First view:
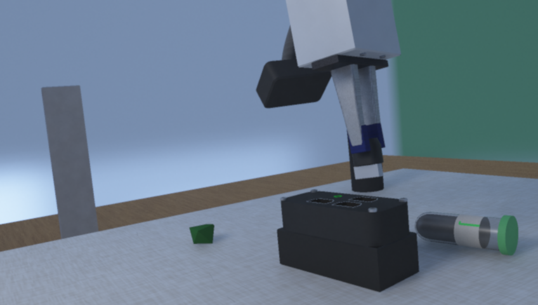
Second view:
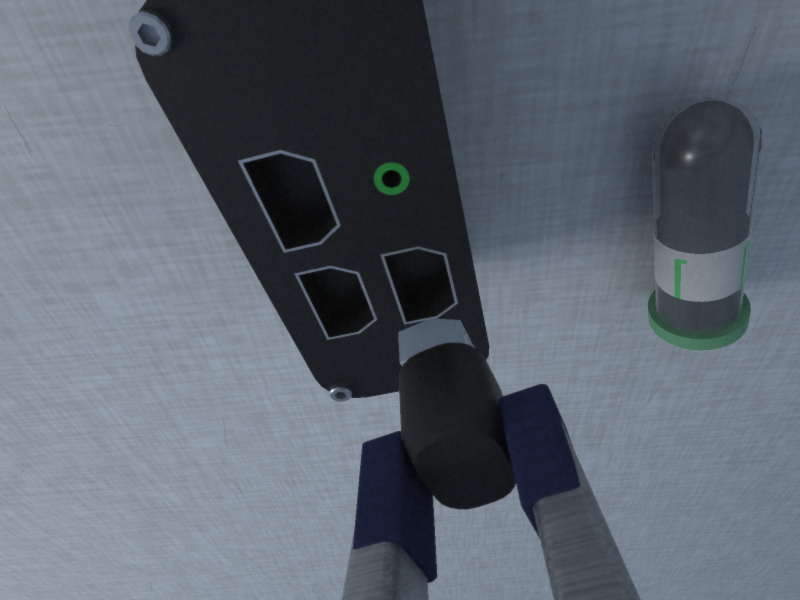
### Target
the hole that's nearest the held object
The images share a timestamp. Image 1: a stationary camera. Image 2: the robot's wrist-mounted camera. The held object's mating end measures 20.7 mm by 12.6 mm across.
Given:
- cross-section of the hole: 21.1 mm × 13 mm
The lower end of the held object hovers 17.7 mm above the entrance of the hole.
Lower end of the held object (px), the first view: (370, 177)
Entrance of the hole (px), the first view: (364, 199)
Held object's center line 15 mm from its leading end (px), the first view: (367, 158)
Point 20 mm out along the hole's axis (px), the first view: (362, 174)
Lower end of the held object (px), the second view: (445, 354)
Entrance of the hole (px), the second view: (422, 285)
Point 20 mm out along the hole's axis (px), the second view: (428, 347)
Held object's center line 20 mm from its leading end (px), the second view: (458, 425)
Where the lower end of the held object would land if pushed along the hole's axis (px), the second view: (438, 300)
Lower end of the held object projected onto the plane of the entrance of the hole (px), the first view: (372, 199)
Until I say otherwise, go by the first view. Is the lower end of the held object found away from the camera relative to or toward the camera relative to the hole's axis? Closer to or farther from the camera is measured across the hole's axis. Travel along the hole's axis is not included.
Toward
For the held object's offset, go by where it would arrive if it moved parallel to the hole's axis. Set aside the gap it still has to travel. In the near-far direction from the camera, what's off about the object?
It's too near the camera.
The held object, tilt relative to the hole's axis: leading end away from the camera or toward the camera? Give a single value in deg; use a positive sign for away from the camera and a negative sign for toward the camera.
-7
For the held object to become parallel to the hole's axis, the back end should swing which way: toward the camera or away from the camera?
Toward
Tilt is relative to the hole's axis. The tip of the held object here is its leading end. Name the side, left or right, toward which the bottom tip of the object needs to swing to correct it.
left
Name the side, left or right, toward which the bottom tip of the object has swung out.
right
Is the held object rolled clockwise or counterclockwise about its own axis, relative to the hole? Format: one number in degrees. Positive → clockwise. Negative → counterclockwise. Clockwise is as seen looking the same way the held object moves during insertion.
-12
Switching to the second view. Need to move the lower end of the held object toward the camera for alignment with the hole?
Yes
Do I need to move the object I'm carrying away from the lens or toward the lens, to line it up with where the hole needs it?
I need to move it toward the lens.
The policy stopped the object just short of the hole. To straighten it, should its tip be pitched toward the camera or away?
Its tip should be pitched toward the camera.
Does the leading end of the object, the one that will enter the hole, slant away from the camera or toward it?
away
